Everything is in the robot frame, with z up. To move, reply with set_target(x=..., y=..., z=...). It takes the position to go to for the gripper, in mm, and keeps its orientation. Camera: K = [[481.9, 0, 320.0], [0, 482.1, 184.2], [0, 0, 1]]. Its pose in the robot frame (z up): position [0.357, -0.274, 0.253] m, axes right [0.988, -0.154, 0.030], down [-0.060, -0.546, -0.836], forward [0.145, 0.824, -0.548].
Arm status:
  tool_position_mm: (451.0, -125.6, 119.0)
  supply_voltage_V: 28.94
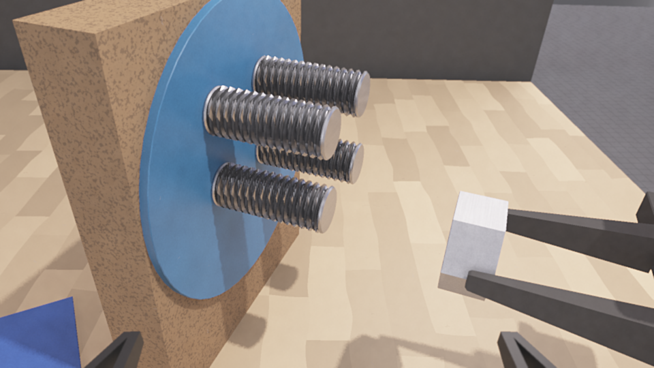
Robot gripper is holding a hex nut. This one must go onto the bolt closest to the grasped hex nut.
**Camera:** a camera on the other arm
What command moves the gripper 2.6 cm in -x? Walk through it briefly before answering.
Now at (451.0, -125.6, 119.0)
Move by (-26.0, 0.0, 0.0)
x: 451.0 - 26.0 = 425.0
y: -125.6 + 0.0 = -125.6
z: 119.0 + 0.0 = 119.0
So: set_target(x=425.0, y=-125.6, z=119.0)
